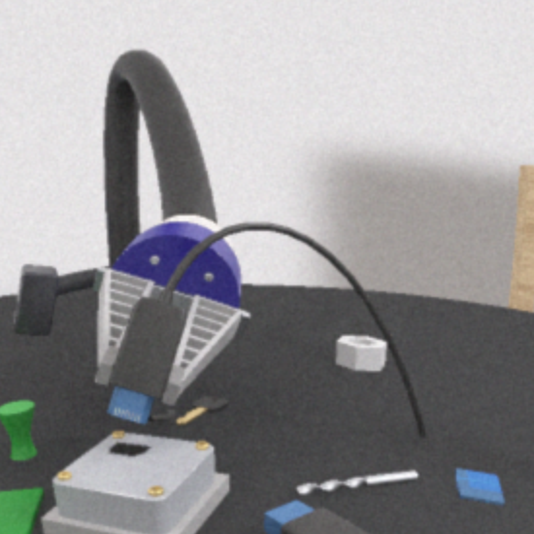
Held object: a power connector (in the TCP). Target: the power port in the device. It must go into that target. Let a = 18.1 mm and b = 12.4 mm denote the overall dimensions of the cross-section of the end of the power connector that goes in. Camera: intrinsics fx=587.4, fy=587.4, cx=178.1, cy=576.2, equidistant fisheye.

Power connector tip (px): (126, 418)
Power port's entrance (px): (128, 449)
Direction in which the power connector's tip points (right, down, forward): [-0.31, 0.90, 0.32]
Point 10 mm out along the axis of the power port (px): (126, 429)
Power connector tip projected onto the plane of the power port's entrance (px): (129, 451)
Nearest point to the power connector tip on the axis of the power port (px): (124, 416)

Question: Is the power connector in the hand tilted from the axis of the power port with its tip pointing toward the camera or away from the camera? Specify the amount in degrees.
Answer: Toward, 14 degrees

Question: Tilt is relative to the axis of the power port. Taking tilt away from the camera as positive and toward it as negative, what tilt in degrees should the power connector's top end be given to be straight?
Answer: -14°

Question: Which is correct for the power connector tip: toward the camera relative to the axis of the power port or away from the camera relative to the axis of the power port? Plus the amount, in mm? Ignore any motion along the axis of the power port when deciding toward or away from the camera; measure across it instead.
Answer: Hard to tell from this view: somewhere between 6.0 mm toward and 4.0 mm away. I'd look again from closer, or from another side.

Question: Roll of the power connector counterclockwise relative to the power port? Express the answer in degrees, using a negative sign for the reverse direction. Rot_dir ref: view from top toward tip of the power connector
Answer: 24
